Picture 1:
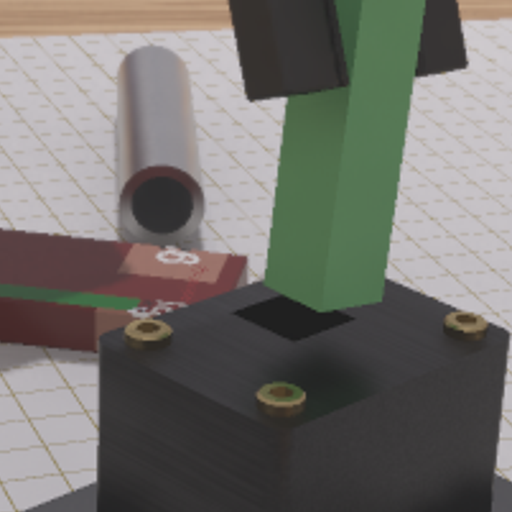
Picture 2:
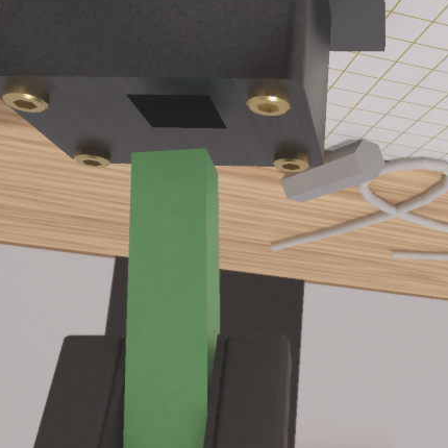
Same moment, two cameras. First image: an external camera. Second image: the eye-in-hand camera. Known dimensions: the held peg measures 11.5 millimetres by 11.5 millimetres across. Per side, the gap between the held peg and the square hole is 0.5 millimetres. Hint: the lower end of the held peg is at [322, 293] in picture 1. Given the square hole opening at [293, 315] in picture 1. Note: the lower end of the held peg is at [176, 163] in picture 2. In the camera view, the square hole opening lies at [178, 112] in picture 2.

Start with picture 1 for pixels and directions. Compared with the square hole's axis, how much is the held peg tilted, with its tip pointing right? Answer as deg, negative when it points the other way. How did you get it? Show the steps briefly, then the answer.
Tip at [322, 293]
30 mm back along its center line: [351, 78]
If it were straight, that would be at [336, 82]
The difference has a component of 15.3 px right
At about 7.64 px/mm, that's 15.3 / 7.64 = 2.0 mm
Its back end leans asin(2.0 / 30) = 4° that way, so its tip points left
=> -4

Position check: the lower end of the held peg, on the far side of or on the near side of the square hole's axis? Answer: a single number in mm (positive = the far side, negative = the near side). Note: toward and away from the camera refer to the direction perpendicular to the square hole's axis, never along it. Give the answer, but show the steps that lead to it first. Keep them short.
Picture 1: tip at [322, 293], square hole at [293, 315]
Picture 2: tip at [176, 163], square hole at [178, 112]
Let g be the gap along the axis, d the offset away from picture 1's camera, and s the offset to the right in picture 1
s ≈ 3.8 mm
In picture 1 it looks 3.3 mm out along the axis: 0.91 g + 0.41 d = 3.3
In picture 2 it looks 8.3 mm out along the axis: 0.92 g - 0.34 d + 0.18 s = 8.3
Solving: g = 6.2 mm, d = -5.7 mm
=> -5.7

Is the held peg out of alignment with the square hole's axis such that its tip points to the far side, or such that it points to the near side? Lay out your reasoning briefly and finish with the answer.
If it were straight, the held peg would be seen about 67° from end-on
It's seen about 72° from end-on
Its back end leans 72 - 67 = 5° to the far side, so its tip points to the near side
=> near side

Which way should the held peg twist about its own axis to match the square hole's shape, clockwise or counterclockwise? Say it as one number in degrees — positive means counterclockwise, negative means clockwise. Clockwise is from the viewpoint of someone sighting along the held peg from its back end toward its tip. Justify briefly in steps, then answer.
Across its tip, its midline runs from [294, 280] to [351, 306]
Matched to the square hole, that would run from [292, 280] to [353, 306]
So it's rolled about 4° clockwise
=> 4
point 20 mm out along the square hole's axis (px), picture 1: [301, 181]
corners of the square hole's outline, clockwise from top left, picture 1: [230, 312], [293, 290], [356, 319], [294, 342]
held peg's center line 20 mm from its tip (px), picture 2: [176, 284]
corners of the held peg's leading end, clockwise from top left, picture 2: [131, 152], [206, 148], [218, 173], [150, 177]
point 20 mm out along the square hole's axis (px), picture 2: [164, 236]
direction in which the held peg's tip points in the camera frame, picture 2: [-0.06, -0.95, 0.30]
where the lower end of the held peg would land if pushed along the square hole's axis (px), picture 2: [181, 128]
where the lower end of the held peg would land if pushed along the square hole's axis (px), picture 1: [320, 334]

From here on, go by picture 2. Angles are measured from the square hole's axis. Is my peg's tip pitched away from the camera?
Yes.

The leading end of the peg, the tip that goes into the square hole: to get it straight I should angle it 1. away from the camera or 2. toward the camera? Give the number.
2
